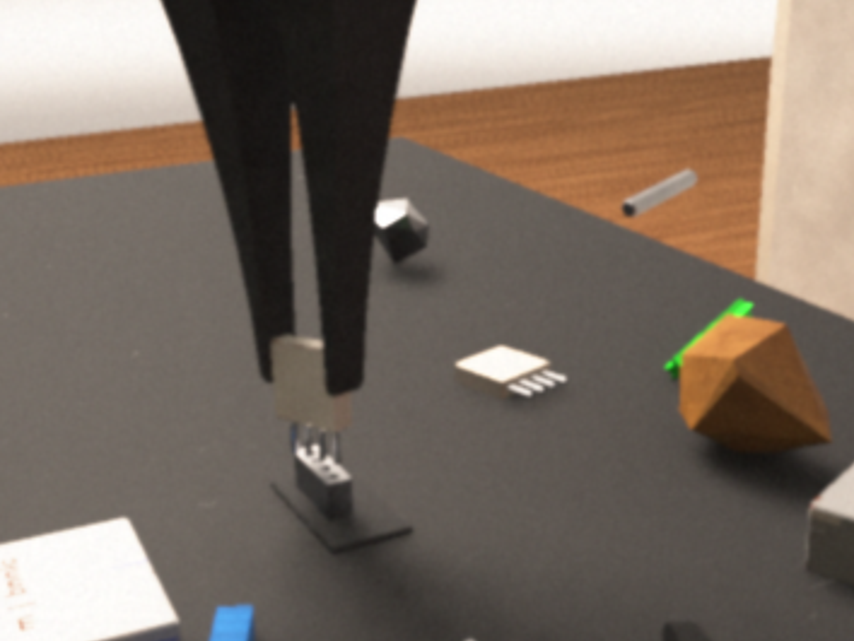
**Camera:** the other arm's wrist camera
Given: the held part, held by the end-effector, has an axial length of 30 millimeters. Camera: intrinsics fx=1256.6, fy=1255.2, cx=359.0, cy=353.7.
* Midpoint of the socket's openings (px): x=322, y=464
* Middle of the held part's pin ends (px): x=316, y=457
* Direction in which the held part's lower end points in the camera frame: [0.05, 0.97, 0.24]
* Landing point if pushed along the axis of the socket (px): x=316, y=465
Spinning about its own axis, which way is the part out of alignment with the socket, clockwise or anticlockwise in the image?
It's out anticlockwise.
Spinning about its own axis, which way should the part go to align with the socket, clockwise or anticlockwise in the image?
It should go clockwise.
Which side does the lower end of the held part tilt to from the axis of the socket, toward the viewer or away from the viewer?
Toward
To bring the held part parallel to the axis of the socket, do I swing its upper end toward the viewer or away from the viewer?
Toward
